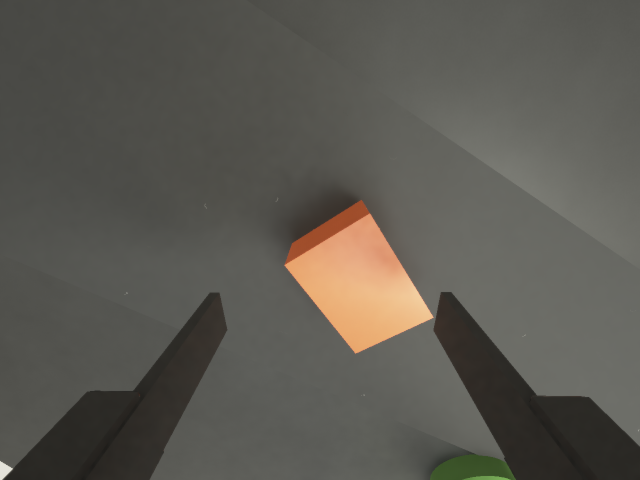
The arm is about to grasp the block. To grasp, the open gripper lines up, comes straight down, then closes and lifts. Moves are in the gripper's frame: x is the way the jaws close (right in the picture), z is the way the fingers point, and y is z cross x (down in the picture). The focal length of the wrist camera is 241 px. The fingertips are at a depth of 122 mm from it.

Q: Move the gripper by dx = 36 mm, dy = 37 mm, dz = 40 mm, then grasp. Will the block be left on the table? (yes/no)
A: yes
